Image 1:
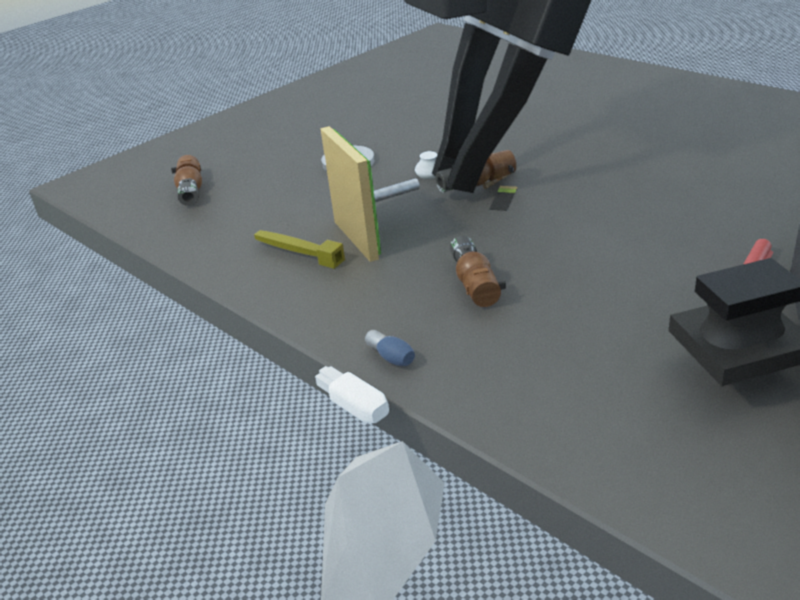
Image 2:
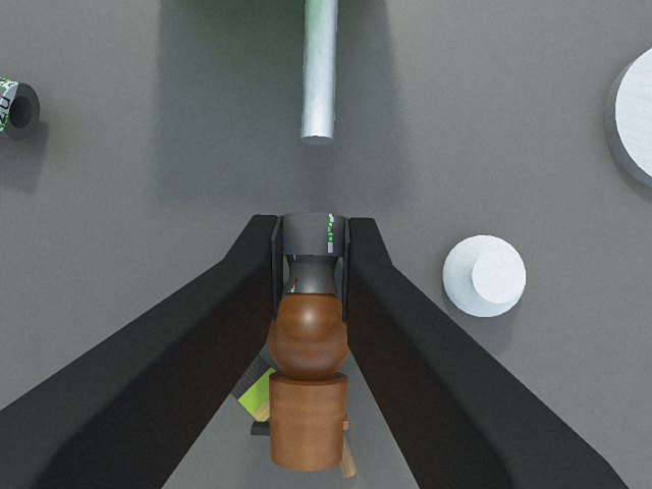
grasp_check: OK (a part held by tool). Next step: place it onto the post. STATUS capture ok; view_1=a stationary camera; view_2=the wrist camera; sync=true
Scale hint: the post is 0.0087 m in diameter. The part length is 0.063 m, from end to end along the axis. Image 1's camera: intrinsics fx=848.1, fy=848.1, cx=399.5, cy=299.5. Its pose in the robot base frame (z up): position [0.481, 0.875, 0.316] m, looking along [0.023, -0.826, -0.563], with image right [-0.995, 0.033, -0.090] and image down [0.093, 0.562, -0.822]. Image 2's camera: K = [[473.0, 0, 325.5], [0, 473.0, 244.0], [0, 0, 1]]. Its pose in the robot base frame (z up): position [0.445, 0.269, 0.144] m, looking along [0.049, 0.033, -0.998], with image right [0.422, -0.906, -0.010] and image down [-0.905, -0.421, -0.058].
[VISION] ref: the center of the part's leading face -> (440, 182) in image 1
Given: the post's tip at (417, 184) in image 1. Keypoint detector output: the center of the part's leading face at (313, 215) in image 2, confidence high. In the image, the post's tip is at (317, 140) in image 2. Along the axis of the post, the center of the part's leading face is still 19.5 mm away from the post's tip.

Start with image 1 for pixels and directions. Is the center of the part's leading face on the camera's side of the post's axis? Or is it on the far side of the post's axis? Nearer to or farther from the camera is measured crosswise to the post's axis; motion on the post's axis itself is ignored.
Far side
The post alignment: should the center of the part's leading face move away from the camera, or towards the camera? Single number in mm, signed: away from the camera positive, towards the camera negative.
-1.5
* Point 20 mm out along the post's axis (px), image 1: (440, 177)
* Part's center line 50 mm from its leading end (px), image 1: (495, 165)
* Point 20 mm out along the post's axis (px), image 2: (315, 215)
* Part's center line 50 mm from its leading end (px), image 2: (307, 404)
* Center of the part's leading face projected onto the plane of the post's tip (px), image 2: (315, 144)
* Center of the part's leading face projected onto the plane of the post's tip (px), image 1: (417, 189)
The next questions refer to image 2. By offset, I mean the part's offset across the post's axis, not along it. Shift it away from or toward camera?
Toward
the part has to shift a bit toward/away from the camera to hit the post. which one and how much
toward, 4.1 mm
